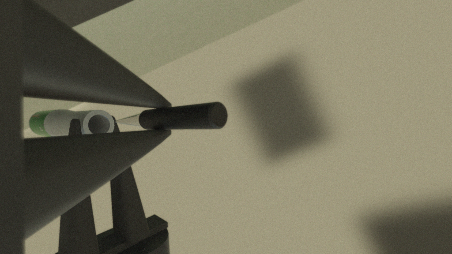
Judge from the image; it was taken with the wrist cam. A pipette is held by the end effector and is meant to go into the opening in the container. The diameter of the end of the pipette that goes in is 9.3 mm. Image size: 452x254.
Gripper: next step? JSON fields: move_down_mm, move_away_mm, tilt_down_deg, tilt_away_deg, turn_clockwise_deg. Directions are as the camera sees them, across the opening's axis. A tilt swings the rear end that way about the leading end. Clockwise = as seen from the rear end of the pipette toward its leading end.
{"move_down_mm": 2.4, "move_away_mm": -7.2, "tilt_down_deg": 2, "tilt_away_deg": 2, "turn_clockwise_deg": 0}

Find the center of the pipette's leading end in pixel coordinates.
(116, 121)

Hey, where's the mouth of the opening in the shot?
(99, 124)

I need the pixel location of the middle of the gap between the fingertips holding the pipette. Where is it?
(163, 119)

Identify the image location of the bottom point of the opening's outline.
(99, 135)

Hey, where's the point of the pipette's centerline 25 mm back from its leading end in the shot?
(134, 120)

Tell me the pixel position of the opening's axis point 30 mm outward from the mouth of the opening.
(119, 125)

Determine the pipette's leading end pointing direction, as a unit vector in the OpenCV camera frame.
[-0.71, 0.01, 0.70]

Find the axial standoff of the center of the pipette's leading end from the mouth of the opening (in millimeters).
9.9

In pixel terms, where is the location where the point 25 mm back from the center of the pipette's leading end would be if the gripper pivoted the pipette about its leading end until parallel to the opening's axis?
(135, 121)

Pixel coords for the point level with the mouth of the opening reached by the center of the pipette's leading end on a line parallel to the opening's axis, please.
(110, 121)
